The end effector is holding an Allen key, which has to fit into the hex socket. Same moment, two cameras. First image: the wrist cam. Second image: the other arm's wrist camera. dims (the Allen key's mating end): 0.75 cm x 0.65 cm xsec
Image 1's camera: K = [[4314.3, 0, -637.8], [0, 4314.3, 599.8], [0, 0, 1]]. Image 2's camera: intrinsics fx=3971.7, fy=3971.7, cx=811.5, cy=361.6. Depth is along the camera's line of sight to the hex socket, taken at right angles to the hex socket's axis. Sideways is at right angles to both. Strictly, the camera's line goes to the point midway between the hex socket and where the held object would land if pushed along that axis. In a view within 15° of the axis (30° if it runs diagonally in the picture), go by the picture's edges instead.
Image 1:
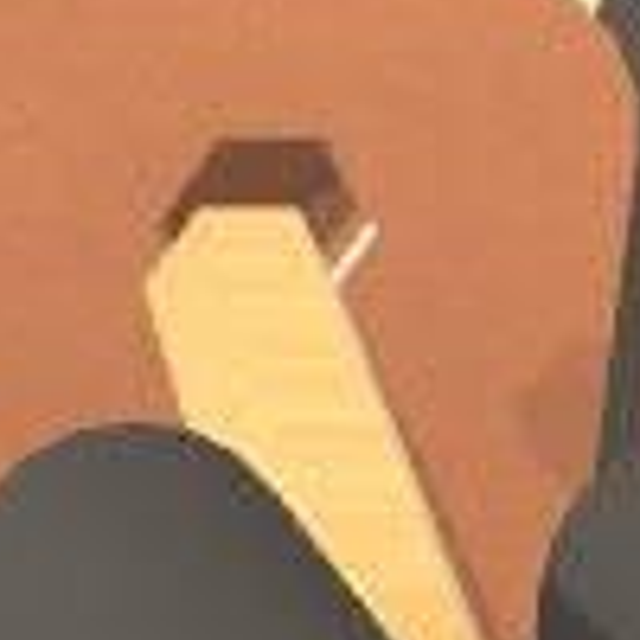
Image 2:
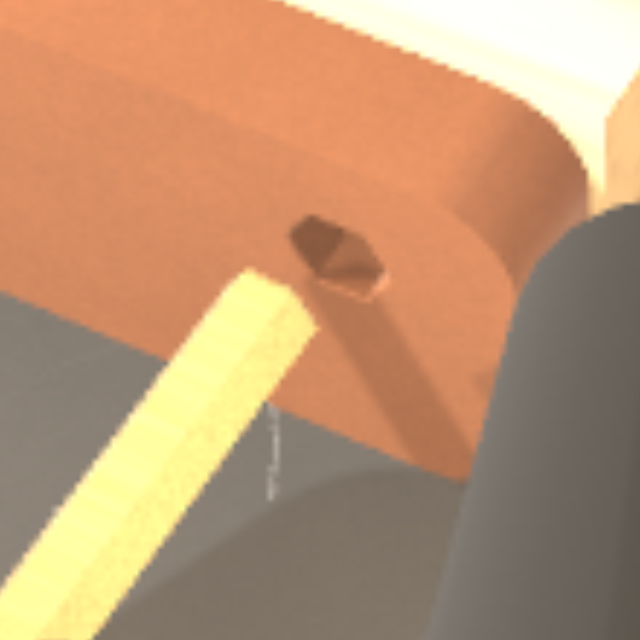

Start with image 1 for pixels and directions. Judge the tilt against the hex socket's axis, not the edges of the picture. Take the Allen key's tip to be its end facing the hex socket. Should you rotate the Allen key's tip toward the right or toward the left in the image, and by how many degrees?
Toward the left, 3°

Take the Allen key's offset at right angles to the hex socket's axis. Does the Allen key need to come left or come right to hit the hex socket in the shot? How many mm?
Right, 2 mm
